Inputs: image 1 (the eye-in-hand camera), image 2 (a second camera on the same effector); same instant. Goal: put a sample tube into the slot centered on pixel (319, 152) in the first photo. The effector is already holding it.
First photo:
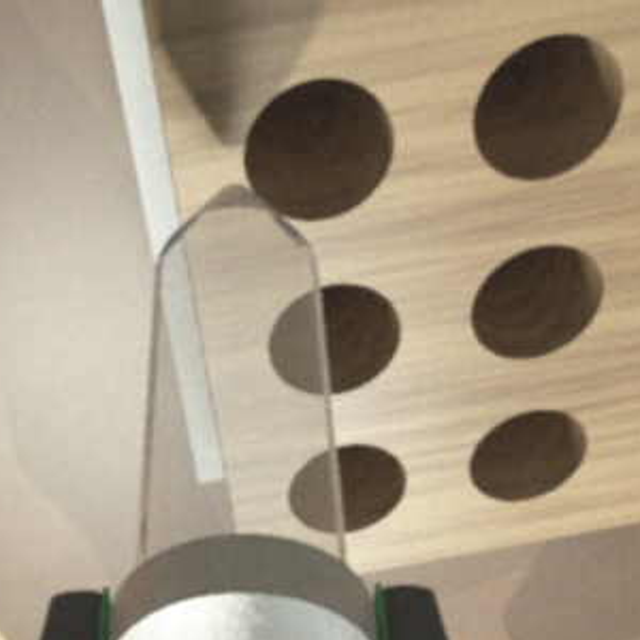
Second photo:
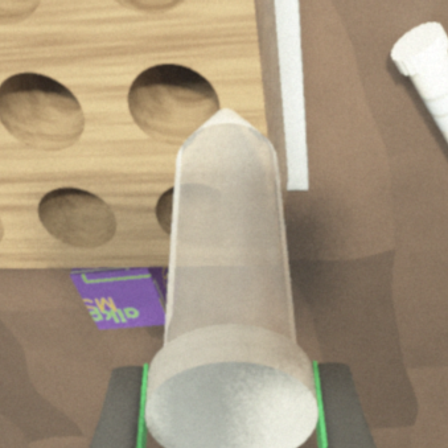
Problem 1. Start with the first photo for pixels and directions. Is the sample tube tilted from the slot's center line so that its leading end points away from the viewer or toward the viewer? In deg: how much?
0 deg
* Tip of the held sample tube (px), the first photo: [234, 200]
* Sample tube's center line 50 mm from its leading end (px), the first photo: [238, 399]
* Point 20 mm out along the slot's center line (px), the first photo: [342, 211]
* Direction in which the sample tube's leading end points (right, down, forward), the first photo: [0.00, -0.72, 0.70]
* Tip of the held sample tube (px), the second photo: [226, 119]
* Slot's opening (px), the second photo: [173, 106]
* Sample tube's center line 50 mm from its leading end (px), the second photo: [228, 242]
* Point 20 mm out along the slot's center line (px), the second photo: [161, 149]
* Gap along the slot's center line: 9 mm
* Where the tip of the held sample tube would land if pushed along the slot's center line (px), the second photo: [229, 100]
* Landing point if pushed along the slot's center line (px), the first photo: [228, 174]

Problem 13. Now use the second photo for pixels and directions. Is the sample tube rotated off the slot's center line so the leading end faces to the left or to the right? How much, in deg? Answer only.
Left, 6 deg

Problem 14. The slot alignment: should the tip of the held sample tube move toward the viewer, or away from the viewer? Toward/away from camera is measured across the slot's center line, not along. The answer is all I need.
Away

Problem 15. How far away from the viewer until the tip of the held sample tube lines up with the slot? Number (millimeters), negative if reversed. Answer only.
6

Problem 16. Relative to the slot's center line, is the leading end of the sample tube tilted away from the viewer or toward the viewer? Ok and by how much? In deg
Away, 4 deg
